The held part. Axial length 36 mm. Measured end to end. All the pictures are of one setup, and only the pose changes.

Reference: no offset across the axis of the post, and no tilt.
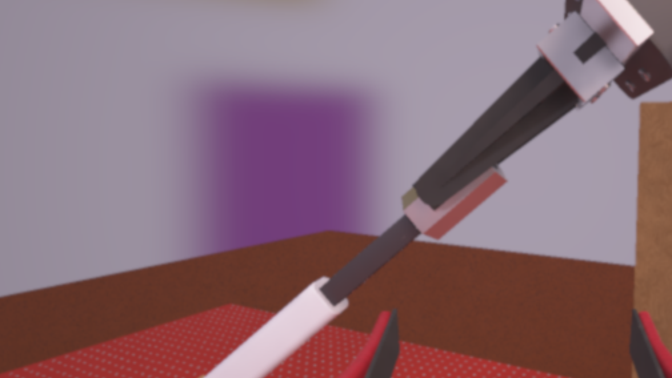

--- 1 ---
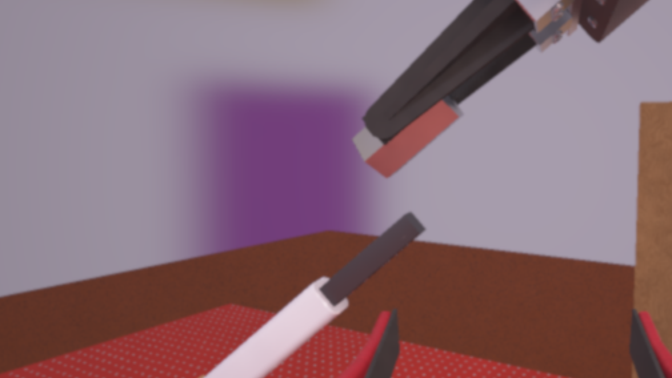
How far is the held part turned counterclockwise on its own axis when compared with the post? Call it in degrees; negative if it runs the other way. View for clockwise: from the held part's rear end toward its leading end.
-23.7
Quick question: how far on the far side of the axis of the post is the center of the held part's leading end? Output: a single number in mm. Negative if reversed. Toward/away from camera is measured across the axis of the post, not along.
-1.1
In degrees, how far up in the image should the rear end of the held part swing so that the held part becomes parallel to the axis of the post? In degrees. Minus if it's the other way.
+0.6
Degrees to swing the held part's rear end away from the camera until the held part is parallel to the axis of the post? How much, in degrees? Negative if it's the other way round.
+3.8
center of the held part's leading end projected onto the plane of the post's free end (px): (363, 166)
